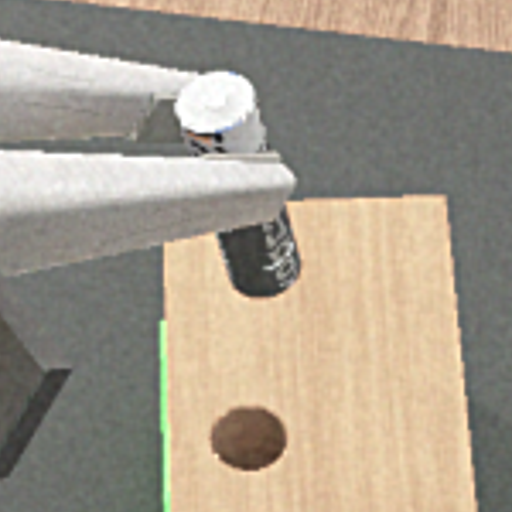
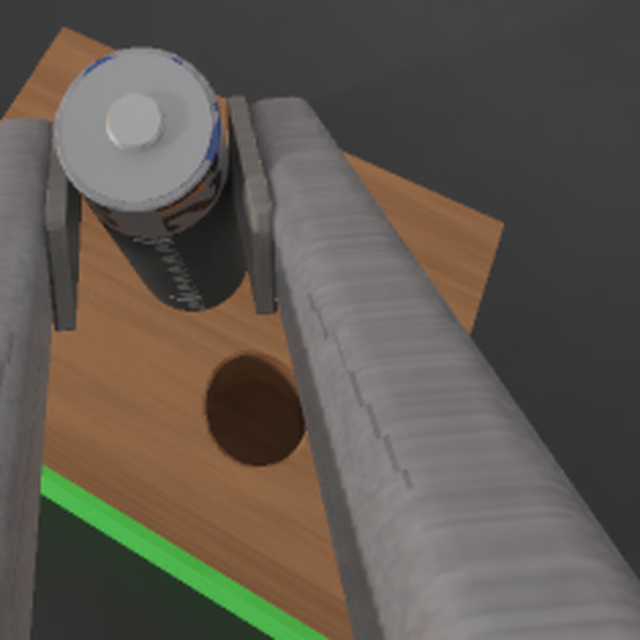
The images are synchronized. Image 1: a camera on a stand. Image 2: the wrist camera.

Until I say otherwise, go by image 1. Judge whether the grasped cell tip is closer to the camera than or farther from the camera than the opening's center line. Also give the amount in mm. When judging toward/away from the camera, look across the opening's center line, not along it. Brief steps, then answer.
Image 1: leading end at (265, 269), opening at (249, 437)
Image 2: leading end at (193, 250), opening at (257, 407)
Let g be the gap along the axis, d the offset away from image 1's camera, and s the offset to the right in image 1
s ≈ 3.2 mm
In image 1 it looks 31.6 mm out along the axis: 0.56 g + 0.83 d = 31.6
In image 2 it looks -10.7 mm across the axis (right is positive): -0.96 d + 0.28 s = -10.7
Solving: g = 38.5 mm, d = 12.1 mm
=> Farther, 12.1 mm
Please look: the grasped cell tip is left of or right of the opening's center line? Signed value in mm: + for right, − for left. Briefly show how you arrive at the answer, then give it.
Leading end at (265, 269), opening at (249, 437)
Gap along the axis ≈ 38.6 mm
Pushed straight in, it lands at (265, 386)
Its miss has a component of 16.1 px right
Scale that way ≈ 5.06 px/mm
Offset = 16.1 / 5.06 = 3.2 mm
=> 3.2
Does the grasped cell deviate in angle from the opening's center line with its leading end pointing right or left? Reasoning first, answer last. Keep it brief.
Leading end at (265, 269)
50 mm back along its center line: (214, 101)
If it were straight, that would be at (264, 100)
The difference has a component of 49.8 px left
At about 5.64 px/mm, that's 49.8 / 5.64 = 8.8 mm
Its tail end leans asin(8.8 / 50) = 10° that way, so its leading end points right
=> Right
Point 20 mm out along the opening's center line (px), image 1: (249, 379)
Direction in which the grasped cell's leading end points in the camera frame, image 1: [0.15, 0.64, 0.75]
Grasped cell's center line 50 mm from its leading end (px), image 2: (136, 124)
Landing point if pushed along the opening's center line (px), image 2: (194, 344)
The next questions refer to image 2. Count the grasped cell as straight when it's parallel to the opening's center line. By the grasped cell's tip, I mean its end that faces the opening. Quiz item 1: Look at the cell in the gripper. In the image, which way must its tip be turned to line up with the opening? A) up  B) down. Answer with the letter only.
B
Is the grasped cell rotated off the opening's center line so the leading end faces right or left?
Right
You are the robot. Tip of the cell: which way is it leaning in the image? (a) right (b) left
a
